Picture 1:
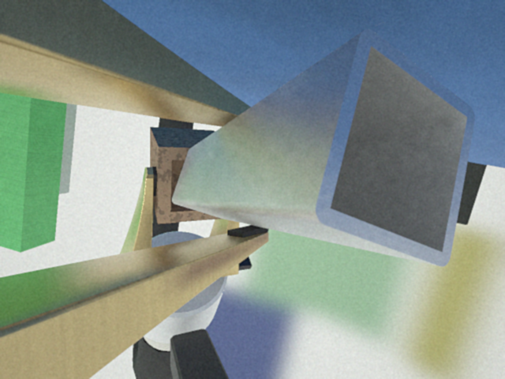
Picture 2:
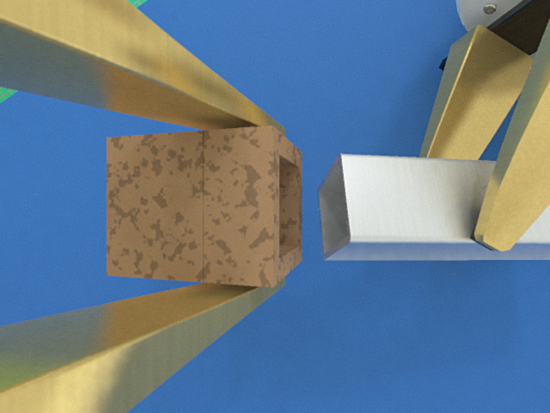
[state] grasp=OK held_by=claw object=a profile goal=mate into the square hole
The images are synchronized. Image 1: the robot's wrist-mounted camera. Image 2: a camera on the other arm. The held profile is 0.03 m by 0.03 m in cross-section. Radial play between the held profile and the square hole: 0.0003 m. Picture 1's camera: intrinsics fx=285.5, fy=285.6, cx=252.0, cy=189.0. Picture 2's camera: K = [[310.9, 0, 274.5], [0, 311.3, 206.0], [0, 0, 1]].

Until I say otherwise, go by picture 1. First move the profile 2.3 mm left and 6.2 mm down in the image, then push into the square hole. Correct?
No. Tilt the profile's back end 4 deg left and 23 deg down in the image, pivoting on its tip. Twist it 21 deg counterclockwise, as seen from its back end. Then make that move, and guide it straight in.
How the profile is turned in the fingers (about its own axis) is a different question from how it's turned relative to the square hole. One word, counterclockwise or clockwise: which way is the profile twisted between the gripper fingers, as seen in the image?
clockwise
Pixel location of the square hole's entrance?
[198, 186]
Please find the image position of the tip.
[207, 183]
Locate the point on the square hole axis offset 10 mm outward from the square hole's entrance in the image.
[203, 193]
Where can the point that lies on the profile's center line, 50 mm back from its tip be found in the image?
[246, 178]
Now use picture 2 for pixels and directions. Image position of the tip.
[331, 210]
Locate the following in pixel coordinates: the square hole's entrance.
[290, 206]
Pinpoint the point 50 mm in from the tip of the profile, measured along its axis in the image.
[460, 213]
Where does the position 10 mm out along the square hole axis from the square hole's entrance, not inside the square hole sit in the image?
[319, 206]
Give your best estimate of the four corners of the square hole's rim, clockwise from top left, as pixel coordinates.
[279, 154], [299, 167], [299, 245], [279, 258]
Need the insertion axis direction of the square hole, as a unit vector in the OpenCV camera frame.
[-0.96, 0.00, 0.26]
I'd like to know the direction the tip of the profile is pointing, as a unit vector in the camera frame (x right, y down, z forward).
[-0.99, -0.02, -0.13]
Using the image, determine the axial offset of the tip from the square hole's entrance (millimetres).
13.1 mm
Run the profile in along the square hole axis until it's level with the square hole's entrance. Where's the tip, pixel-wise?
[294, 210]
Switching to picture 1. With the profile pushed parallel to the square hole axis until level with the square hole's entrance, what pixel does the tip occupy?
[202, 175]
